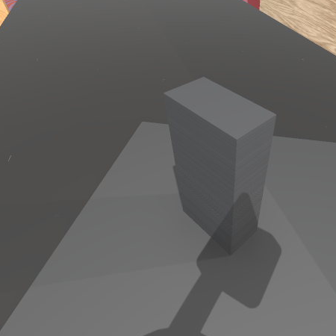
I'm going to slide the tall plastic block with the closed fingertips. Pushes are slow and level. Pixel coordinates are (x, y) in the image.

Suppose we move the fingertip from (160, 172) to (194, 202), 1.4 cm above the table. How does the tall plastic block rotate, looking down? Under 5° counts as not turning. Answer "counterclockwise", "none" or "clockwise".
counterclockwise
